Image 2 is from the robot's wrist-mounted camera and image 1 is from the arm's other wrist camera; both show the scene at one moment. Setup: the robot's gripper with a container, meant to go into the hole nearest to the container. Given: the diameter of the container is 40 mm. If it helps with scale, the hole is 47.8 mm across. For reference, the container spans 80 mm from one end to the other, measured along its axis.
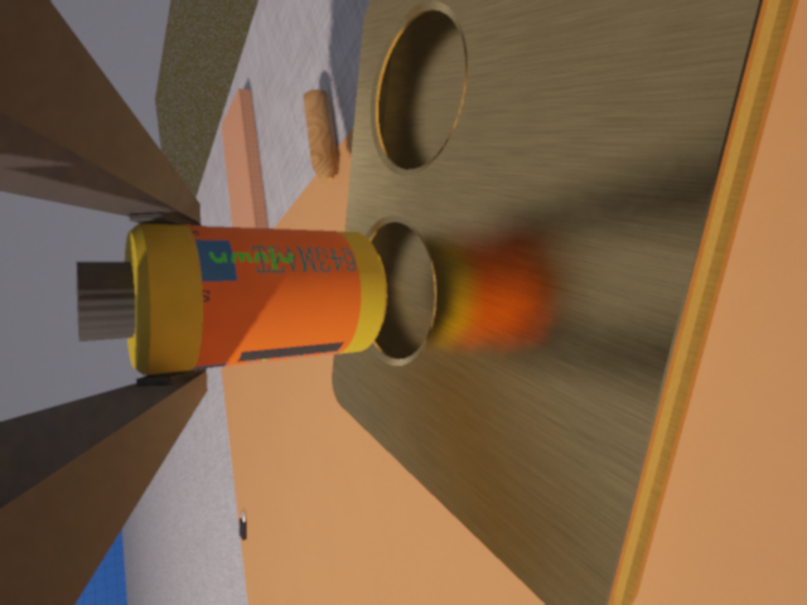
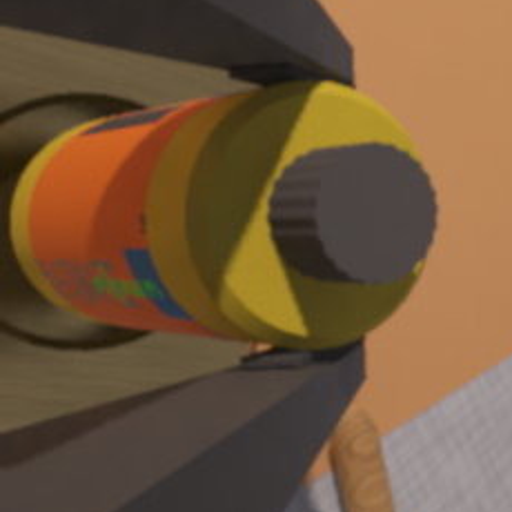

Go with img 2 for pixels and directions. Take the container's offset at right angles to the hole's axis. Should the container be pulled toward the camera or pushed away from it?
pulled
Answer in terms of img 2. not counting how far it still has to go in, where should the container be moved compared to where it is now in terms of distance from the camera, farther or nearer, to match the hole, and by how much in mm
nearer, 1 mm
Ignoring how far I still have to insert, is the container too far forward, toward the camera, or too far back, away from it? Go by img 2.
It's too far back.
